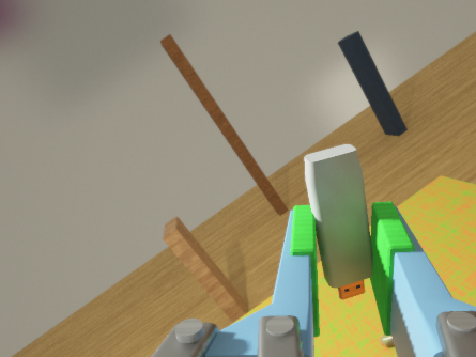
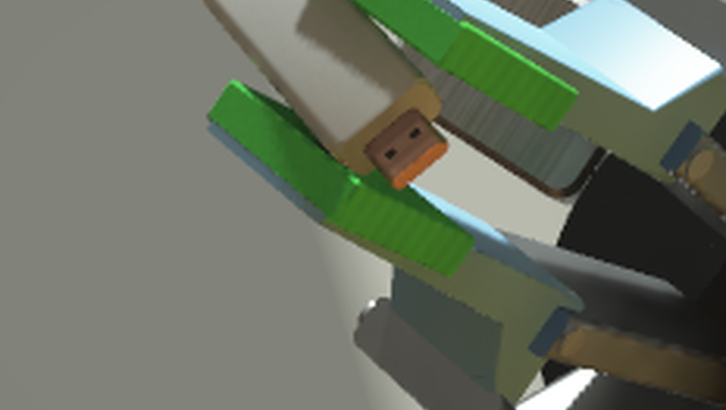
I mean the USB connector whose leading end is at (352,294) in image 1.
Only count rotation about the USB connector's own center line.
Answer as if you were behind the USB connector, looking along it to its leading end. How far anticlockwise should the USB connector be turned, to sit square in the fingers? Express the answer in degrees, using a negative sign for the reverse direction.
-15

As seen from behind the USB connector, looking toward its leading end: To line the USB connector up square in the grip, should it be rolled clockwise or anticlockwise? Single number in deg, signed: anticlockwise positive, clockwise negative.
-15
